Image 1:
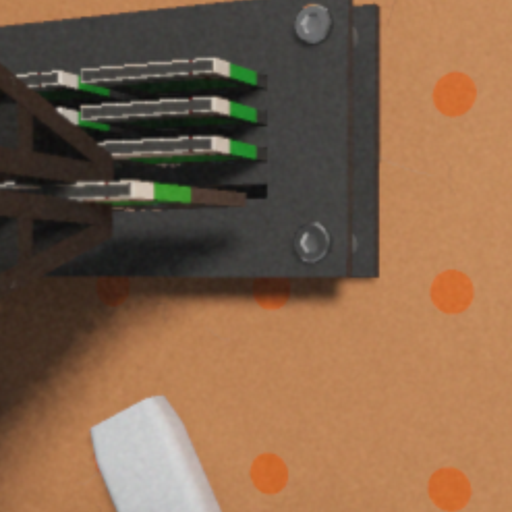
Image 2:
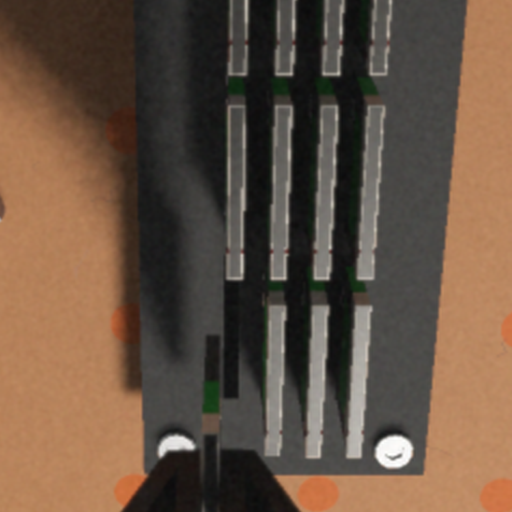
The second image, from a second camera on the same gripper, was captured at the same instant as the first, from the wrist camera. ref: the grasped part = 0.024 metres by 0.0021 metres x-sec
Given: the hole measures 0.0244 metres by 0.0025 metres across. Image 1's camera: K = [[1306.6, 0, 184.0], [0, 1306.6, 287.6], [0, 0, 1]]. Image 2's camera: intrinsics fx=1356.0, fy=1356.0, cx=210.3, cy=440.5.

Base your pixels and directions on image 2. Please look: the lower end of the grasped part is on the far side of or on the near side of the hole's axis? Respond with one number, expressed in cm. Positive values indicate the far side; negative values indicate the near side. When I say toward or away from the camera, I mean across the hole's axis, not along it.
0.50
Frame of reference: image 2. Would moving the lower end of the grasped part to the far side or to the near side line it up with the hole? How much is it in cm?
near side, 0.50 cm
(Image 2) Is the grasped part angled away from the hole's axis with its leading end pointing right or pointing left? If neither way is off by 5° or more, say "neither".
neither
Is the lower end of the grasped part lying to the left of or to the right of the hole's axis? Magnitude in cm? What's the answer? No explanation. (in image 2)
left, 0.30 cm
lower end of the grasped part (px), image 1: (177, 202)
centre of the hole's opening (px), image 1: (201, 192)
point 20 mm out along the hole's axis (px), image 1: (142, 184)
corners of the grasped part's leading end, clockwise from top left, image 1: (113, 198), (246, 193), (246, 207), (113, 211)
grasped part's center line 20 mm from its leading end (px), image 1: (106, 196)
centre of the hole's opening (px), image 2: (231, 329)
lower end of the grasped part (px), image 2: (213, 410)
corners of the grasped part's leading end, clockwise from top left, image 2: (205, 333), (220, 333), (220, 483), (206, 483)
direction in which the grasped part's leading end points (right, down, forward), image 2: [0.01, -0.44, 0.90]
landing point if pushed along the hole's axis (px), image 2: (213, 358)
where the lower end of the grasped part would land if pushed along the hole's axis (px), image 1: (228, 208)
